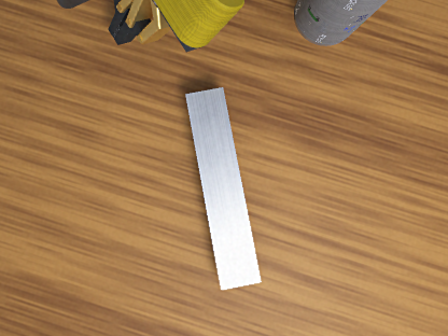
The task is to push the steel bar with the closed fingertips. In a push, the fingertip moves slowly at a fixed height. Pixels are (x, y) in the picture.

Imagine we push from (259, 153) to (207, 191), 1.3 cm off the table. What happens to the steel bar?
It slides, and turns counterclockwise by about 20° (seen from above).
